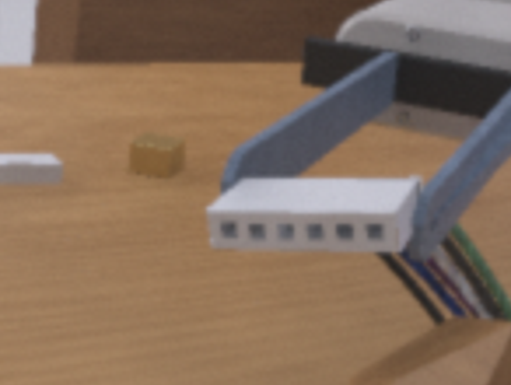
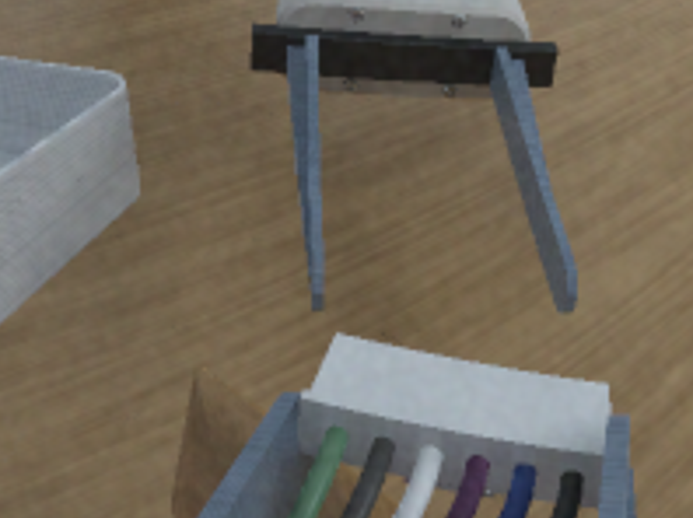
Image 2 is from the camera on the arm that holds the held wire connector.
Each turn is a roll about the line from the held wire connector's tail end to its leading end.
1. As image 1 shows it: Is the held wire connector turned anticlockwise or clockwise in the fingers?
anticlockwise
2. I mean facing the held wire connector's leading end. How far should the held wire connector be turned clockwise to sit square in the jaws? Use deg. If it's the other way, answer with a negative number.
11.2
